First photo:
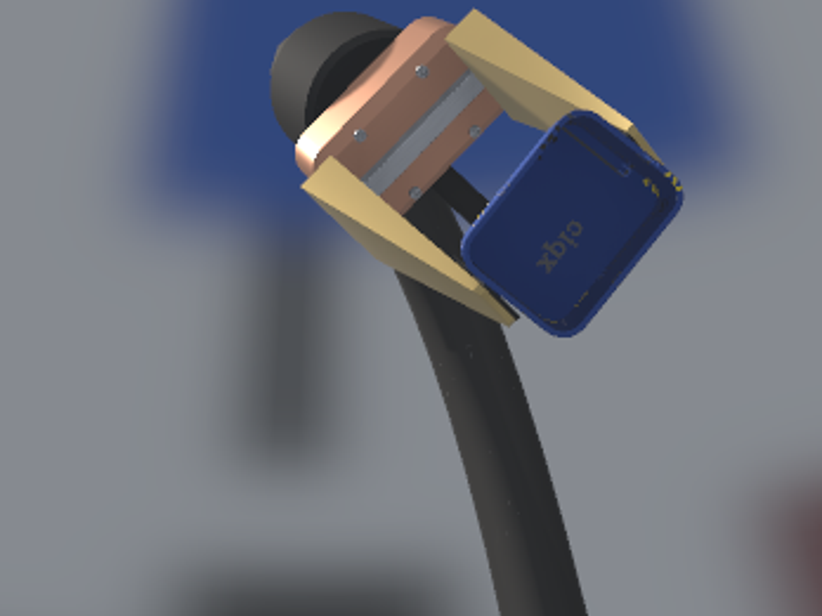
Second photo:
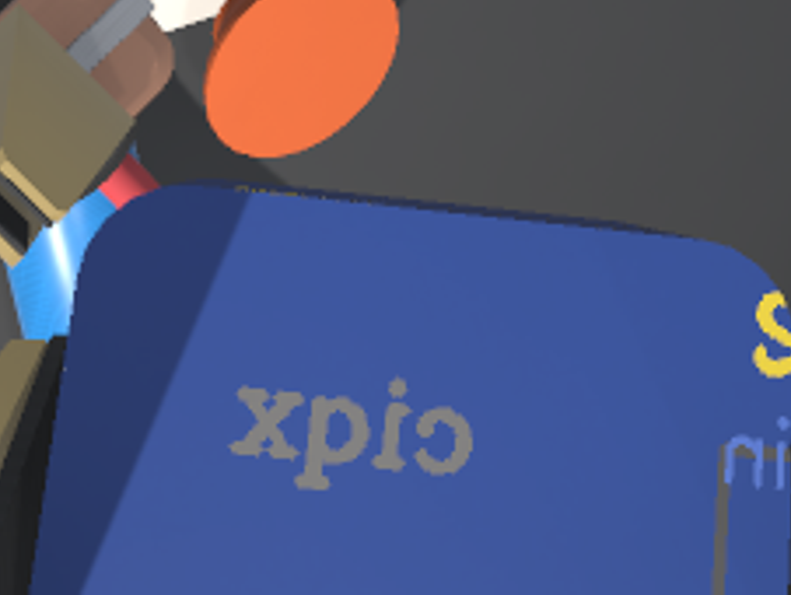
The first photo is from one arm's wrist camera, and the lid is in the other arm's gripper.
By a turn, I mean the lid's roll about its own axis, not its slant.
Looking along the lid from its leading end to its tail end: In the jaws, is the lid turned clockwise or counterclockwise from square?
counterclockwise

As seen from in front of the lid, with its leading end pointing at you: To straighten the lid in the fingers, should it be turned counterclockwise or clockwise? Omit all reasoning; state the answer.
clockwise

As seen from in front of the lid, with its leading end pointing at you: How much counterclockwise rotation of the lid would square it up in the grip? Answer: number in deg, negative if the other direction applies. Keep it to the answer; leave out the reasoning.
-6

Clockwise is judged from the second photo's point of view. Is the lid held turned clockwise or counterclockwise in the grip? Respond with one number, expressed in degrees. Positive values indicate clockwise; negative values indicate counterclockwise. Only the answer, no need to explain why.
6

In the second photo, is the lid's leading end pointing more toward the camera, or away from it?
away
